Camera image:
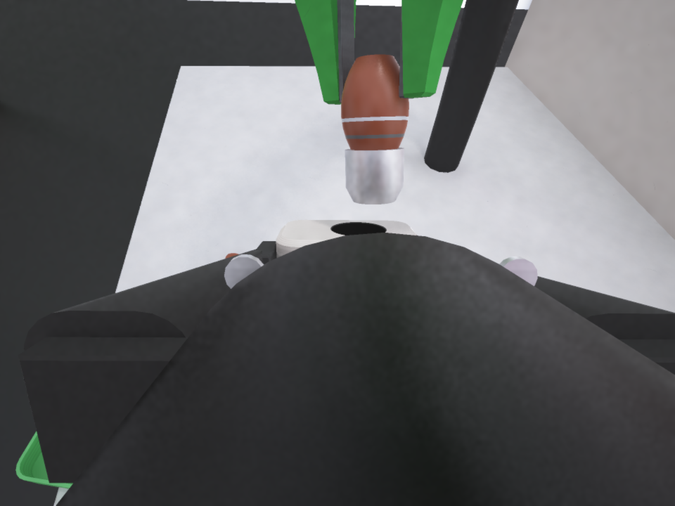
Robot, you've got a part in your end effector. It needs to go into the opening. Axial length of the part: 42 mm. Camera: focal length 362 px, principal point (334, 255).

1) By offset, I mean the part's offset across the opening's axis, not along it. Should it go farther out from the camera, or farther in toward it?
Farther out from the camera, 5 mm.

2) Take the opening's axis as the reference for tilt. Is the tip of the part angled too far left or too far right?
Too far right

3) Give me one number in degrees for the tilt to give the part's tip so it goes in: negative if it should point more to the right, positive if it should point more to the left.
+2°

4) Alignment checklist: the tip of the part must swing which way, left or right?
left

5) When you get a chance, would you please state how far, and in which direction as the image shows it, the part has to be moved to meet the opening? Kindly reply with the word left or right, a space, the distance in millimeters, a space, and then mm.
left 5 mm

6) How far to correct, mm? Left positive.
5 mm

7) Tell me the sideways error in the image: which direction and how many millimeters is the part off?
Right, 5 mm
